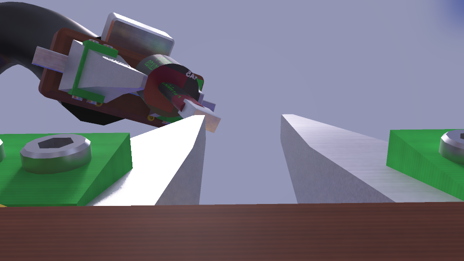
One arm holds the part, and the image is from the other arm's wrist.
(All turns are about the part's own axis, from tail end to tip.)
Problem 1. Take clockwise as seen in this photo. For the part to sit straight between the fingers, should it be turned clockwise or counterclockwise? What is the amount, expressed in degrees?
Counterclockwise, 5°
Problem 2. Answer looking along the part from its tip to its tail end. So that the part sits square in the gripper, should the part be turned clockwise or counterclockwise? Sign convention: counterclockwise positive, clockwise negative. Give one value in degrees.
5
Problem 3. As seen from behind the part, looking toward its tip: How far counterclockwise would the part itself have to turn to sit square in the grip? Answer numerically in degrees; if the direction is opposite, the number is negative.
-5
